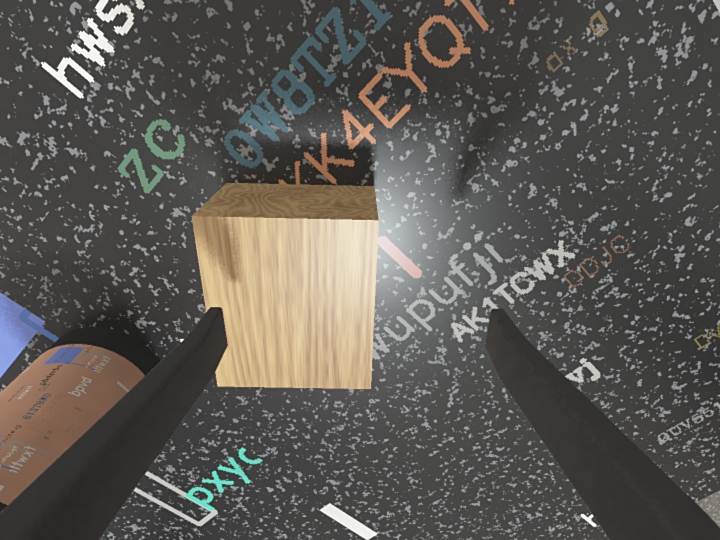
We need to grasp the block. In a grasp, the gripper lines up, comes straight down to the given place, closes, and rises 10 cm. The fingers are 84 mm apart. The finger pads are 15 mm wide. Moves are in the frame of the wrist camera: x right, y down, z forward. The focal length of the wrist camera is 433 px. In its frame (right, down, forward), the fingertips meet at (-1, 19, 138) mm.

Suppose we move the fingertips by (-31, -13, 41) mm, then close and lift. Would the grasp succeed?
Yes

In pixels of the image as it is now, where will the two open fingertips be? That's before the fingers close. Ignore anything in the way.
(180, 282) and (383, 283)

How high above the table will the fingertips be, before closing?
28 mm

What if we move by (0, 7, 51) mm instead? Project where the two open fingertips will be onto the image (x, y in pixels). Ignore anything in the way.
(261, 327) and (453, 328)

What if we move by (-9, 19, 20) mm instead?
(217, 372) and (446, 373)
